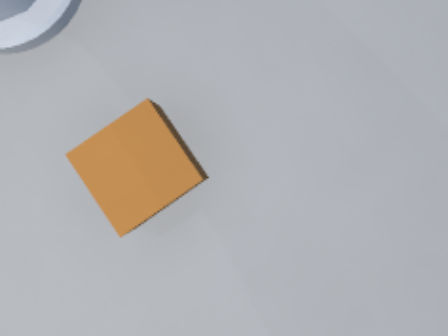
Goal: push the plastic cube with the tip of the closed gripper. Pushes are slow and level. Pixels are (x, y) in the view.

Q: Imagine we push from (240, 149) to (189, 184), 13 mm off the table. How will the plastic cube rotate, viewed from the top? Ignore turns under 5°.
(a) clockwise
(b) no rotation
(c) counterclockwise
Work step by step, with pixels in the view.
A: In the view, it goes mostly left.
The center of mass is at (141, 166).
The push's line passes below the center of mass.
Pushing left, below the center of mass, turns it clockwise.
Answer: a
